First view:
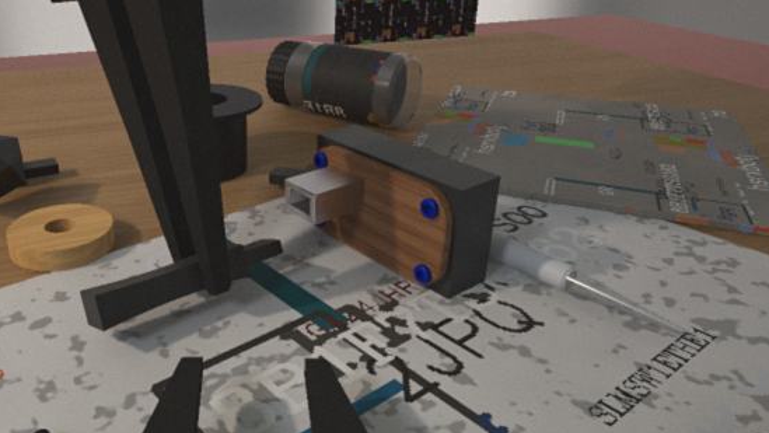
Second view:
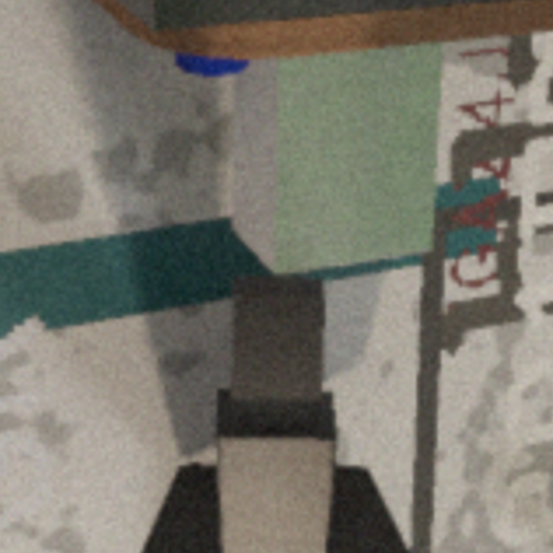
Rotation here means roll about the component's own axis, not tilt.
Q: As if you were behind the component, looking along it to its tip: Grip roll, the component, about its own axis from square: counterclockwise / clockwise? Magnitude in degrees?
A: 0°
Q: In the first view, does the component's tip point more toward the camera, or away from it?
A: Away
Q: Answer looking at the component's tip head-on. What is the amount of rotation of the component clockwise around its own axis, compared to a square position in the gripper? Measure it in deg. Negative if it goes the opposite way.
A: 0
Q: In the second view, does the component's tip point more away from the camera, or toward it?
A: Toward
